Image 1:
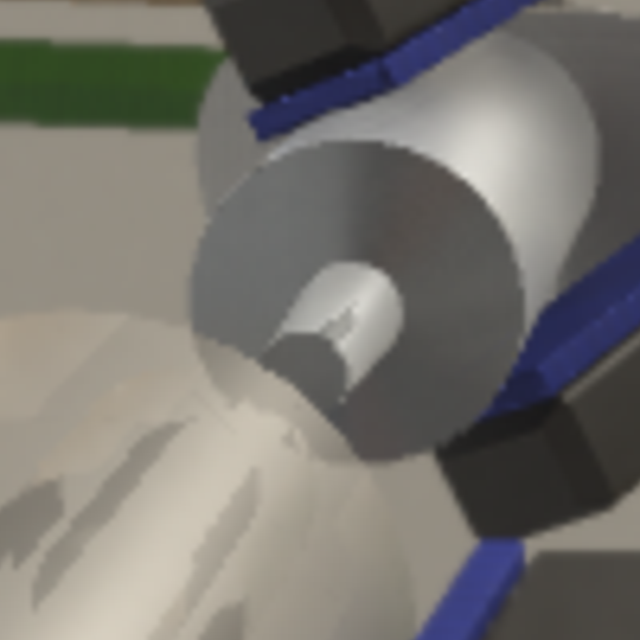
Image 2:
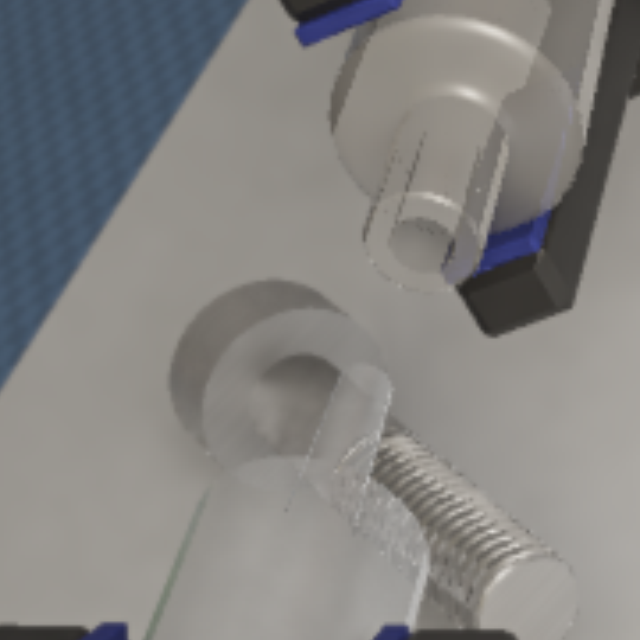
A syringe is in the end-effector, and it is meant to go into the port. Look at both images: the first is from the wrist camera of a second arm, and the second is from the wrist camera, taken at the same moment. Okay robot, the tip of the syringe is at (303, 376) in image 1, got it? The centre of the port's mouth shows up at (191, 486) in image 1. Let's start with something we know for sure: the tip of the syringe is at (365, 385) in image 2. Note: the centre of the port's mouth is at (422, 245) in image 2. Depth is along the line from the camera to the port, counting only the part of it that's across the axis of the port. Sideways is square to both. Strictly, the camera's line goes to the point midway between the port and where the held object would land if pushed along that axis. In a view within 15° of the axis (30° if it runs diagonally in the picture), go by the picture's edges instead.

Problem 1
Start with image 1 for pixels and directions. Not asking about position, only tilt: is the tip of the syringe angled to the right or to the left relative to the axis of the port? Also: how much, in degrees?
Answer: 0.9 degrees right
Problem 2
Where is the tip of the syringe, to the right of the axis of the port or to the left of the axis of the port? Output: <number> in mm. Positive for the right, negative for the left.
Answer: 1.2
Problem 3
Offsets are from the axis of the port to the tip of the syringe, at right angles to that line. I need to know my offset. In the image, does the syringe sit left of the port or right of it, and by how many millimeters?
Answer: Right of it, 1.2 mm
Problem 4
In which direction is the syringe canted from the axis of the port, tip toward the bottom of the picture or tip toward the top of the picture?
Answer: Up
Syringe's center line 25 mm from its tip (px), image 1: (367, 289)
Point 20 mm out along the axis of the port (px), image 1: (266, 382)
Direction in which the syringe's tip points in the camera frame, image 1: [0.08, 0.16, -0.98]
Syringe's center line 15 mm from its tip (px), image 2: (327, 500)
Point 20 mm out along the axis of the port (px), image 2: (385, 369)
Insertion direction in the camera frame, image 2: [0.01, -0.60, 0.80]
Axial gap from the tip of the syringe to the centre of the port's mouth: 23.6 mm
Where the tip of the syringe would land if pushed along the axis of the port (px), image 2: (410, 237)
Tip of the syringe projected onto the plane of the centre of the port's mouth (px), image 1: (218, 498)
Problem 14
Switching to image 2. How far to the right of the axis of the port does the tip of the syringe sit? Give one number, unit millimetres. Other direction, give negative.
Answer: -1.2
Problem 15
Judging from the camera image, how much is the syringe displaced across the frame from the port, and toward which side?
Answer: 1.2 mm toward the left
